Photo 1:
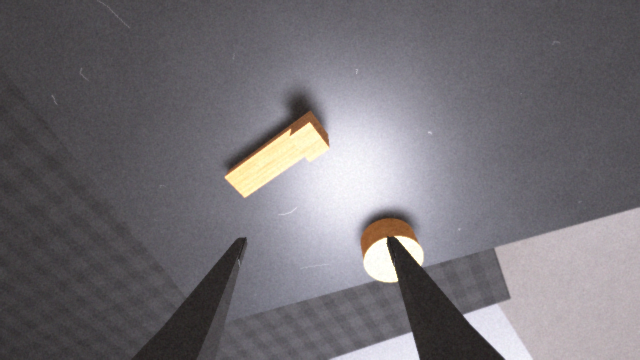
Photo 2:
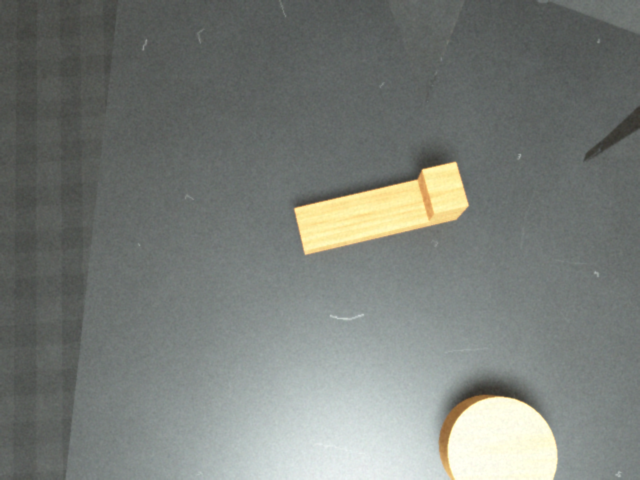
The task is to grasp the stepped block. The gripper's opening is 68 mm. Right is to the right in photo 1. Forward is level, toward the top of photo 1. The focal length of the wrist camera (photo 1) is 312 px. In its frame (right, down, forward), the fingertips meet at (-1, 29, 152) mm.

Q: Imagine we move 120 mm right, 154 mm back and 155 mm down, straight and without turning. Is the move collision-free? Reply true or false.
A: false
